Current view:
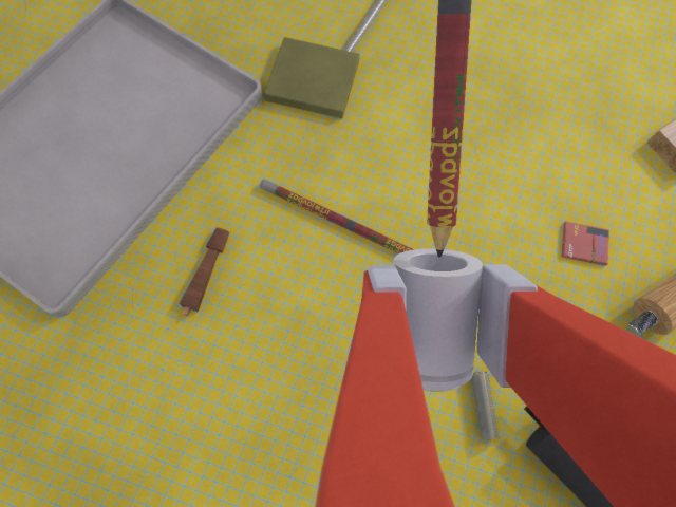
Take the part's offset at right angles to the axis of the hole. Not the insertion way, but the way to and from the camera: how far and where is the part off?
2.4 mm too close to the camera
